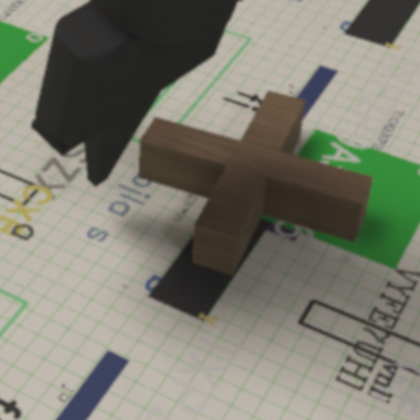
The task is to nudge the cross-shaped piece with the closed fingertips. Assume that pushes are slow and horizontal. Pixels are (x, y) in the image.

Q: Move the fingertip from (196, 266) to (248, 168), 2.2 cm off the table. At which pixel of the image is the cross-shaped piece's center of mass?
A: (251, 177)

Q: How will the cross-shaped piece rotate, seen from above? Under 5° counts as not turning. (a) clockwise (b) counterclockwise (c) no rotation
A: c
